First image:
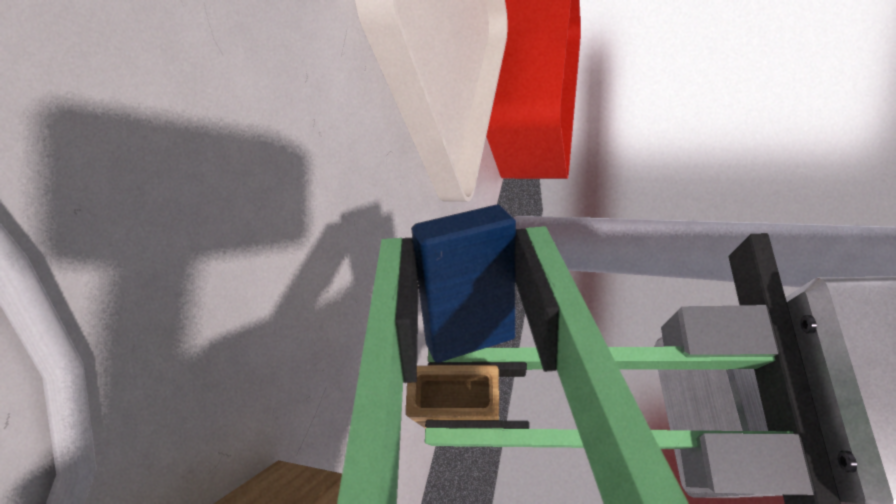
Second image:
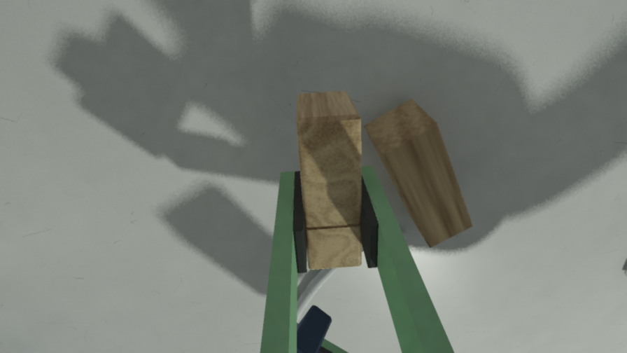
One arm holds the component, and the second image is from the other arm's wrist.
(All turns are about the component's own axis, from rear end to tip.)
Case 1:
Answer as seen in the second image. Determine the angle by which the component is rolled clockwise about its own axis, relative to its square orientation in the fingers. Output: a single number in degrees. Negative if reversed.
+17

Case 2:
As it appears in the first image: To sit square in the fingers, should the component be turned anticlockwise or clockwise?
clockwise
